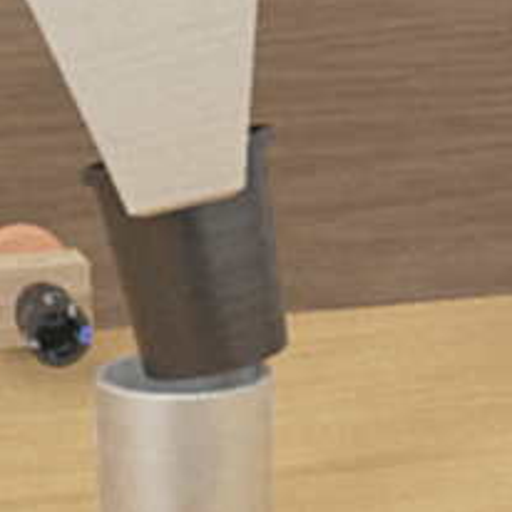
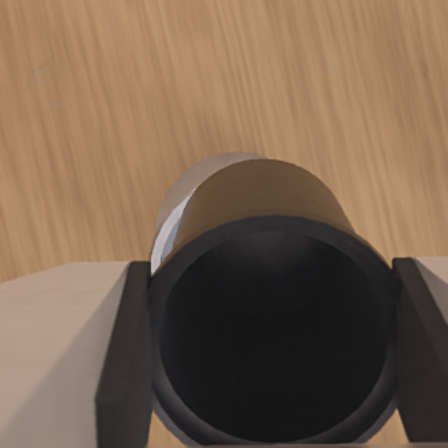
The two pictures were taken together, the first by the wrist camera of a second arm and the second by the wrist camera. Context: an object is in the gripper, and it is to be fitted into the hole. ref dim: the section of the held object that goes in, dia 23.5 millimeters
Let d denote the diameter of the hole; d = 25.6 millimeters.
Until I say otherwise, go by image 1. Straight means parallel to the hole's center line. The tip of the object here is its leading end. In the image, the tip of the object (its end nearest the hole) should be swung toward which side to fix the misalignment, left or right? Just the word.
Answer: left

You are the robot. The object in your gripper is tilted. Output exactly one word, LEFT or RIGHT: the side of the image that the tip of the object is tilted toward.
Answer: RIGHT

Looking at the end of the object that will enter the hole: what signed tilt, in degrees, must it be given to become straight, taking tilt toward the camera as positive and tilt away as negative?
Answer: -2°

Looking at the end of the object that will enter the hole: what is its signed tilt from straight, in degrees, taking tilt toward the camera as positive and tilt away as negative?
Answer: 2°

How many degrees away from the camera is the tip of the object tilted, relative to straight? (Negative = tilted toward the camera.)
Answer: -2°

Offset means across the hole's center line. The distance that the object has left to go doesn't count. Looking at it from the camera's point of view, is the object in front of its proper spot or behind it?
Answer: front

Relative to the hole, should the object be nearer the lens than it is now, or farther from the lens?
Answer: Farther

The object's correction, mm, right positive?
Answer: -5.2 mm

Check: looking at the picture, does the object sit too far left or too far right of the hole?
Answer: Too far right
